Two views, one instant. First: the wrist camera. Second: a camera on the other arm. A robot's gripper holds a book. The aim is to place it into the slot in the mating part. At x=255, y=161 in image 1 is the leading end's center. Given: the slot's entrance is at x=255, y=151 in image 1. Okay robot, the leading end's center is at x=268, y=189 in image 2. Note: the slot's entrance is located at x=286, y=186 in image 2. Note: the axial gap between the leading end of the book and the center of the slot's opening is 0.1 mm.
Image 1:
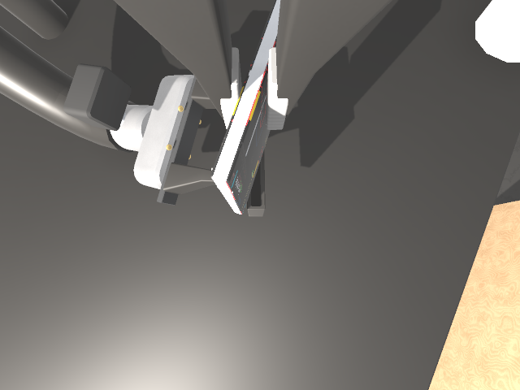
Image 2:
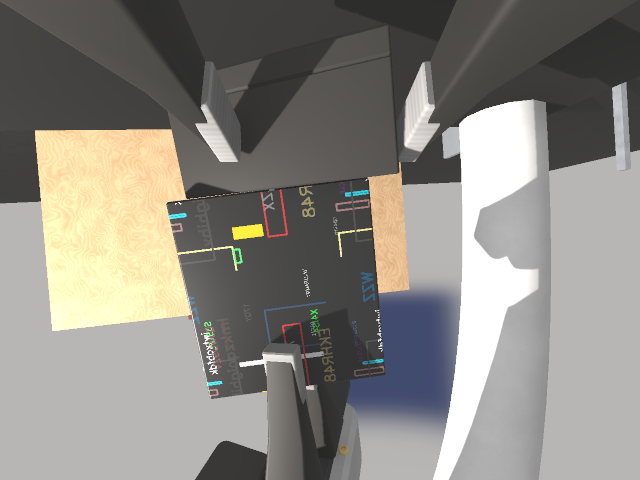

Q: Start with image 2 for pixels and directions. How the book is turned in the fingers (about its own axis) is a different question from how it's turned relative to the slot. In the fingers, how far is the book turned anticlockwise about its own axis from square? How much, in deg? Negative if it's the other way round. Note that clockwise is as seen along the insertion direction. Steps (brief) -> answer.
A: Across its leading end, its midline runs from x=169, y=201 to x=366, y=177
Square in the fingers, that would run from x=186, y=199 to x=368, y=177
So it's rolled about 18° clockwise
Final answer: -18
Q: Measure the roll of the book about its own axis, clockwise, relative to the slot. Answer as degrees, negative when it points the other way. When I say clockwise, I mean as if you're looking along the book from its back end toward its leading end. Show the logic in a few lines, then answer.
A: Across its leading end, its midline runs from x=169, y=201 to x=366, y=177
Matched to the slot, that would run from x=186, y=199 to x=368, y=177
So it's rolled about 18° clockwise
Final answer: 18
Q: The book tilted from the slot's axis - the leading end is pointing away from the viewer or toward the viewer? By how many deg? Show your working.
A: Leading end at x=268, y=189
50 mm back along its center line: x=288, y=315
If it were straight, that would be at x=288, y=315
The difference has a component of 0.0 px away from the viewer
At about 1.11 px/mm, that's 0.0 / 1.11 = 0.0 mm
Its back end leans asin(0.0 / 50) = 0° that way
Final answer: 0 degrees
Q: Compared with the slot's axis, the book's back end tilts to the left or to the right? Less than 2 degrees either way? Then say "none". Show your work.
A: Leading end at x=268, y=189
50 mm back along its center line: x=288, y=315
If it were straight, that would be at x=288, y=315
The difference has a component of 0.0 px to the left
At about 2.53 px/mm, that's 0.0 / 2.53 = 0.0 mm
Its back end leans asin(0.0 / 50) = 0° that way
Final answer: none
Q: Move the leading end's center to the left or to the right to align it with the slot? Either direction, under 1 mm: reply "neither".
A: right
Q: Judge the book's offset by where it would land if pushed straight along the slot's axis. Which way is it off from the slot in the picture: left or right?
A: Left
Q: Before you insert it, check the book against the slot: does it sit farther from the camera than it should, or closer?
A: Farther
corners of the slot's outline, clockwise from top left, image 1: x=249, y=102, x=260, y=102, x=262, y=206, x=250, y=206
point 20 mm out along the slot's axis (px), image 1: x=255, y=138
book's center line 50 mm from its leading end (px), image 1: x=255, y=124
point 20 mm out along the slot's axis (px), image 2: x=294, y=240
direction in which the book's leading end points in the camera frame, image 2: [-0.12, -0.97, -0.20]
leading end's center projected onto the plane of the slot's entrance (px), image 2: x=268, y=189
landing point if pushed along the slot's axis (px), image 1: x=255, y=161
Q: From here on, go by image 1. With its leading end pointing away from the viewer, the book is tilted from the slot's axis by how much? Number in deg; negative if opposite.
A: 0
